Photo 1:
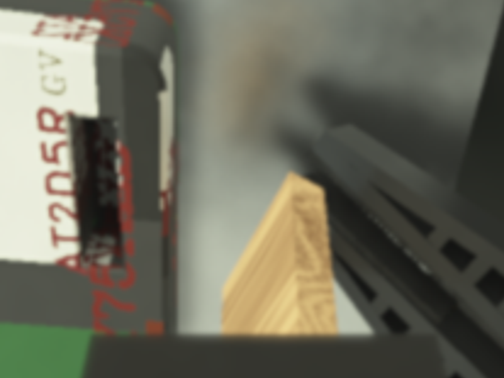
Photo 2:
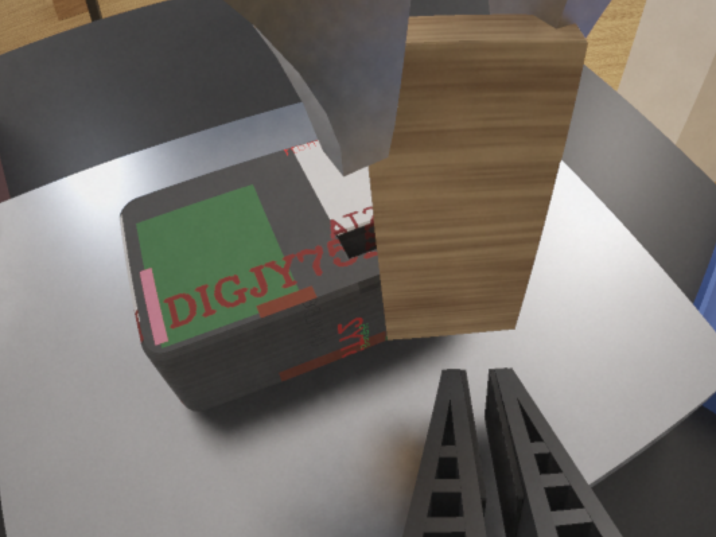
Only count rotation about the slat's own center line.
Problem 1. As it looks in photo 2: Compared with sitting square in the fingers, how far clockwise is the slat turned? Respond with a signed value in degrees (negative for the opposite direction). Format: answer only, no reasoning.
28.5
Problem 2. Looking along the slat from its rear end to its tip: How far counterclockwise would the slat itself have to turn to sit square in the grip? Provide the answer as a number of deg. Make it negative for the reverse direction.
28.5
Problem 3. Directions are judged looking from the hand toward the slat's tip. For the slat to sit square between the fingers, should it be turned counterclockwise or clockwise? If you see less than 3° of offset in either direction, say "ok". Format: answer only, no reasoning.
counterclockwise
